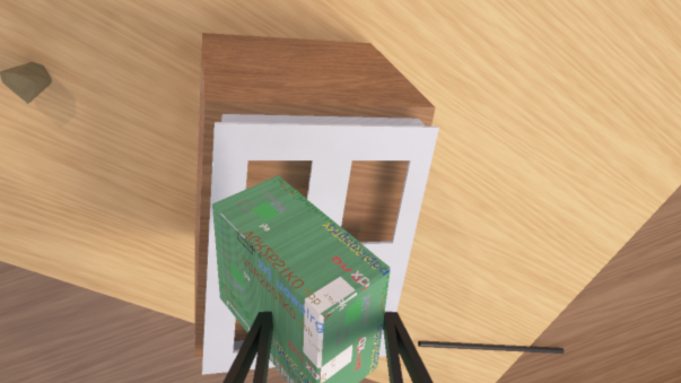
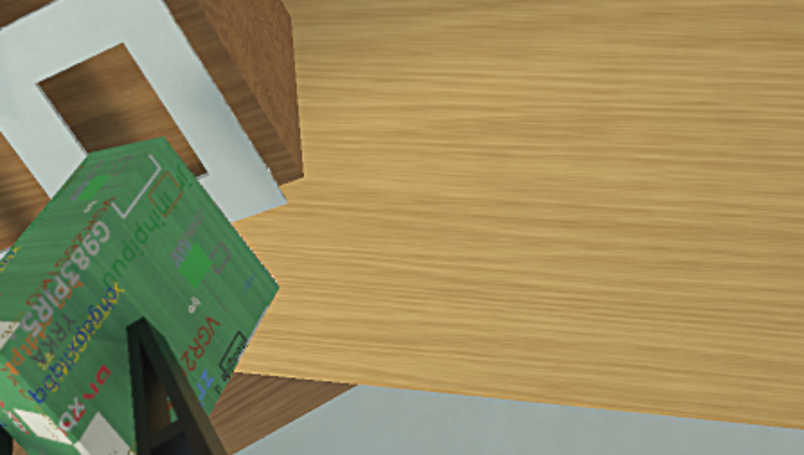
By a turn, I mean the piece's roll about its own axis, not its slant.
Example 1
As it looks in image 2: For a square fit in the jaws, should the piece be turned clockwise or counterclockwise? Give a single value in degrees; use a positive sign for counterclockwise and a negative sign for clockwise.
3
